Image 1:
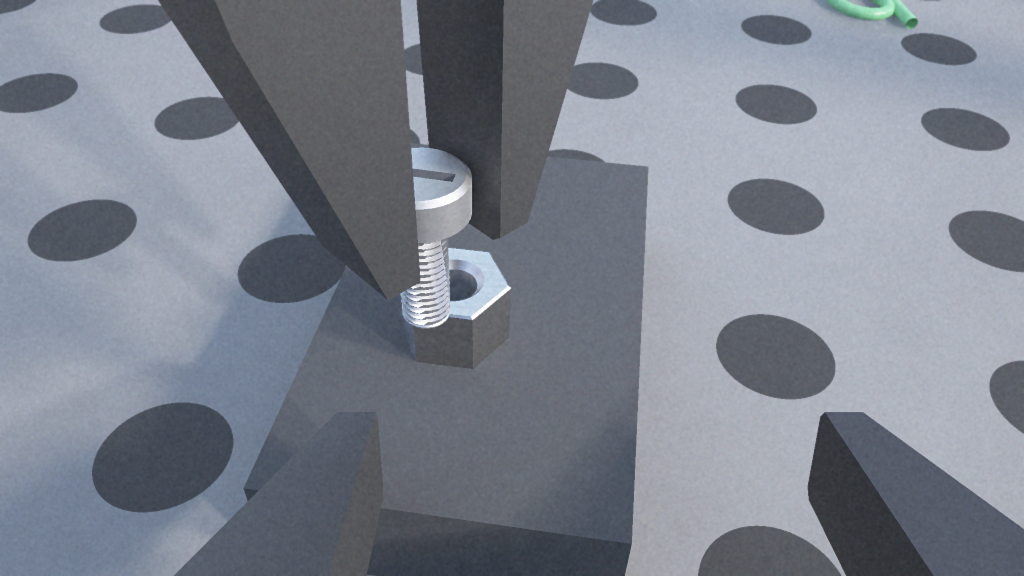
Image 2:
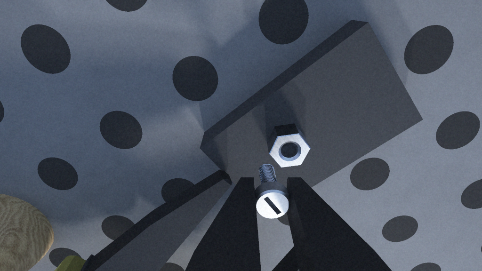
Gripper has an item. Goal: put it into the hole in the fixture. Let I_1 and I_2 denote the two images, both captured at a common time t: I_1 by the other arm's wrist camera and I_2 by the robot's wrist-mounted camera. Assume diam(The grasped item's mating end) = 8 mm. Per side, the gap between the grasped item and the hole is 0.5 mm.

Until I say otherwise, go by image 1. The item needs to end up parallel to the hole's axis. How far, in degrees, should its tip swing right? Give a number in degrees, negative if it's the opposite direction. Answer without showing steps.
0

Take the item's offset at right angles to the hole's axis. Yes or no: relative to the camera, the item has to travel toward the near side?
No

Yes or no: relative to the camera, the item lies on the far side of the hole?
No

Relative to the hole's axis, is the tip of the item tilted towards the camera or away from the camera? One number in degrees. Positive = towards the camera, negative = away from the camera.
0

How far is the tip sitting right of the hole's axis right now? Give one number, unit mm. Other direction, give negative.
-4.8

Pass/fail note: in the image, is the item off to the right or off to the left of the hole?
Off to the left
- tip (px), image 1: (426, 313)
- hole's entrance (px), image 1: (452, 279)
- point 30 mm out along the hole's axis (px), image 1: (447, 136)
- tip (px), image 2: (266, 169)
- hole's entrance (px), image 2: (289, 151)
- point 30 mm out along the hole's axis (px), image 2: (301, 186)
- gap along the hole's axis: 4.9 mm
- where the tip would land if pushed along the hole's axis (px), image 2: (265, 164)
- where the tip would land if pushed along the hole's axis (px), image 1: (427, 333)

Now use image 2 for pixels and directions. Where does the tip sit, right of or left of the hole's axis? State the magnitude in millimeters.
13.6 mm left
